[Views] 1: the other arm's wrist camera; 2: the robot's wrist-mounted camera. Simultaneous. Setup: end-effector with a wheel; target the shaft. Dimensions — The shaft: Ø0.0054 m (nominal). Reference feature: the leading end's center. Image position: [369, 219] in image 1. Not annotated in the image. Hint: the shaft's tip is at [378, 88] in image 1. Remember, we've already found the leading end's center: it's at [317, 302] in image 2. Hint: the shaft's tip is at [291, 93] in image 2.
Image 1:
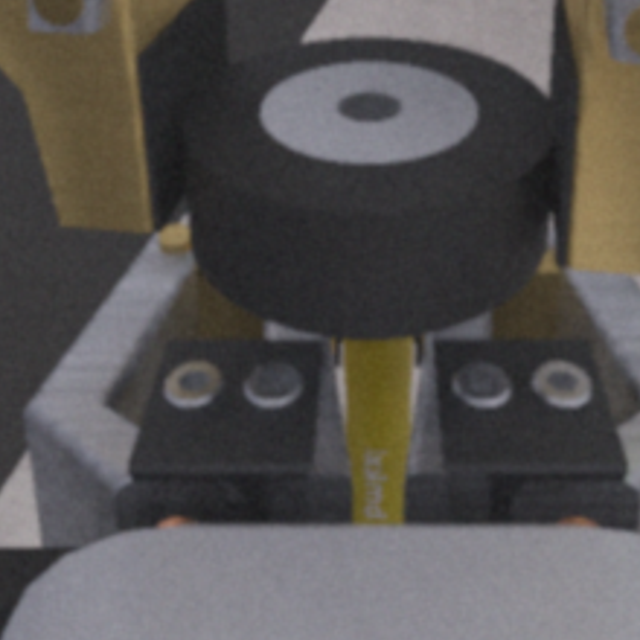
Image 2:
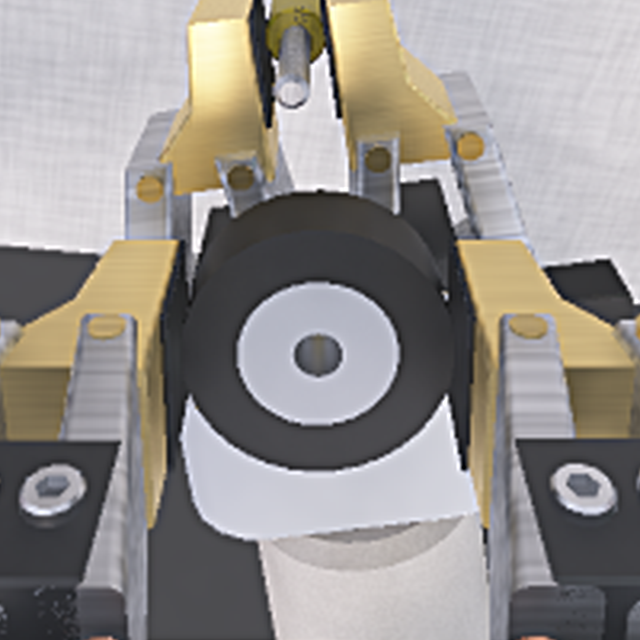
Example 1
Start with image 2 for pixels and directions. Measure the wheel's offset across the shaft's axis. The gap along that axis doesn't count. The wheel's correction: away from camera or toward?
Toward the camera.

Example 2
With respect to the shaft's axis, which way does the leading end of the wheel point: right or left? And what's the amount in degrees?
0 degrees

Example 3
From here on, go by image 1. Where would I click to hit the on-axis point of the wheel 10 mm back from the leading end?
[369, 135]

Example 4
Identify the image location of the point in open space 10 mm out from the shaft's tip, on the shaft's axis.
[378, 24]

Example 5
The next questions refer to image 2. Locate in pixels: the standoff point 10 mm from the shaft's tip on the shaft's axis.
[289, 117]

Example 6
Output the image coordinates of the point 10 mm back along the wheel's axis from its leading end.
[318, 341]

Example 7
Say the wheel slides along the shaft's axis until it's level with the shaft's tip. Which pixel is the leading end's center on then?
[317, 301]

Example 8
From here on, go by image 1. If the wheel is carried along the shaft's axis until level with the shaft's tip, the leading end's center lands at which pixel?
[369, 222]

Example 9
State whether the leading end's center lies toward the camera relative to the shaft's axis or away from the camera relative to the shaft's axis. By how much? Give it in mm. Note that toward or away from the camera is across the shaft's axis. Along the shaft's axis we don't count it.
toward, 34 mm

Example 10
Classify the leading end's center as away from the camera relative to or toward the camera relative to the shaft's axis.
toward
